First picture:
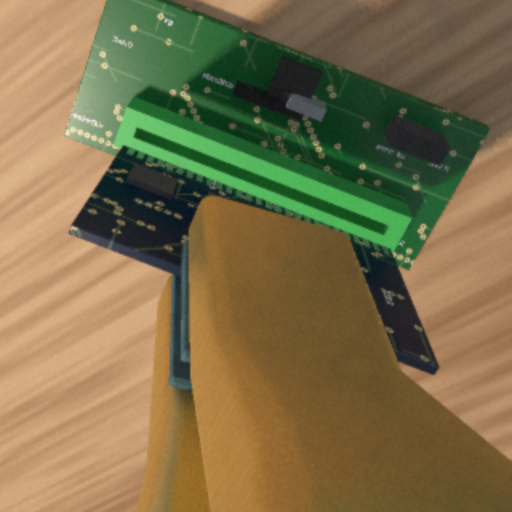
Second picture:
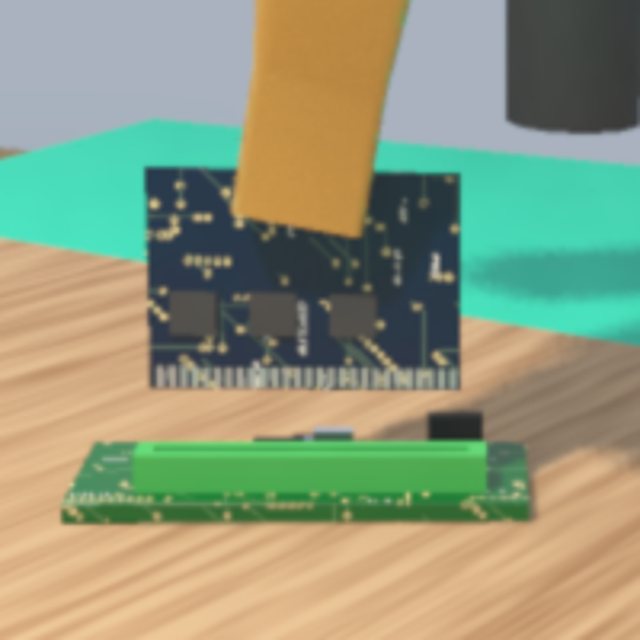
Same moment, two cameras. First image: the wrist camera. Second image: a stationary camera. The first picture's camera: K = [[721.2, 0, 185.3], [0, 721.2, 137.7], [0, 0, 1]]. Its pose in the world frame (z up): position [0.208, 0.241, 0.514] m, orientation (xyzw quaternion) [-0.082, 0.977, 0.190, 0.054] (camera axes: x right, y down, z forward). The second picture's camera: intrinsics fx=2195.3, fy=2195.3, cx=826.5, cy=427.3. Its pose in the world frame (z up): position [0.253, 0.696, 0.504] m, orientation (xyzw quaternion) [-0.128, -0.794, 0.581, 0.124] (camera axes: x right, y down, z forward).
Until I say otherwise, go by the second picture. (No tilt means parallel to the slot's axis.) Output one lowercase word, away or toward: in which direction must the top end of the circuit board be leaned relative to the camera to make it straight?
toward
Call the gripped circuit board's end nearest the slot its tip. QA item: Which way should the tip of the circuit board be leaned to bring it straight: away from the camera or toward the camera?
The tip should be leaned 6° away from the camera.
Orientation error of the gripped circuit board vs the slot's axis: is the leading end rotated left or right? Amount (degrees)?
Left, 1 degree
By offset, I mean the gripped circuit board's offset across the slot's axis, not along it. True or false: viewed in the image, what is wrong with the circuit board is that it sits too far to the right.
False
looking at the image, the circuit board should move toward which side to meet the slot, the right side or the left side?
the right side
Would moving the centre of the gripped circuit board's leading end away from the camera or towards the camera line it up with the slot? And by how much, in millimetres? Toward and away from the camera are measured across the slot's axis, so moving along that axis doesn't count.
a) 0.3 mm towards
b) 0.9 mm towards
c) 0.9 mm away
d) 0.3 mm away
b
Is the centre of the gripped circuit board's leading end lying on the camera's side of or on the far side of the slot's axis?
Far side
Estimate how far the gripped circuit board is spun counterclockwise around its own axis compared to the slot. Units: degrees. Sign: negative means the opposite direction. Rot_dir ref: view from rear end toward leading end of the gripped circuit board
0
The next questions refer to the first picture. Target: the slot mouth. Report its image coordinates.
[260, 181]
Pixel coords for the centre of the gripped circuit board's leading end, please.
[255, 200]
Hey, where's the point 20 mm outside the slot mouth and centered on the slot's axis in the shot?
[256, 227]
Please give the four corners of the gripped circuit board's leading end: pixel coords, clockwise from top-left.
[127, 145], [386, 247], [383, 254], [124, 153]
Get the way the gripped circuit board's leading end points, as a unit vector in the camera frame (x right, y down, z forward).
[0.10, -0.27, 0.96]
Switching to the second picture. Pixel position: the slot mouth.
[313, 448]
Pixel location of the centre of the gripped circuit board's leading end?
[306, 388]
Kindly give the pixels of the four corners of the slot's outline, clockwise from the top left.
[156, 446], [468, 446], [468, 450], [154, 450]
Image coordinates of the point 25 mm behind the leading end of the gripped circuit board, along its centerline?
[305, 252]
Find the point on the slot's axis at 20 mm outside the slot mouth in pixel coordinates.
[311, 343]
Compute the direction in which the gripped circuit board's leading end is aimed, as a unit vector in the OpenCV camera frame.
[-0.04, 0.98, 0.19]
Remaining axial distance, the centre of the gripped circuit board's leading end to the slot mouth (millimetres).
11.2 mm
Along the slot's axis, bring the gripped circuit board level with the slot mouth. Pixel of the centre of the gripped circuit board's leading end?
[308, 447]
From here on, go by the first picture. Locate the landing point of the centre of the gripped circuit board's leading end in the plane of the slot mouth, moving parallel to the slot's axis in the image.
[258, 176]
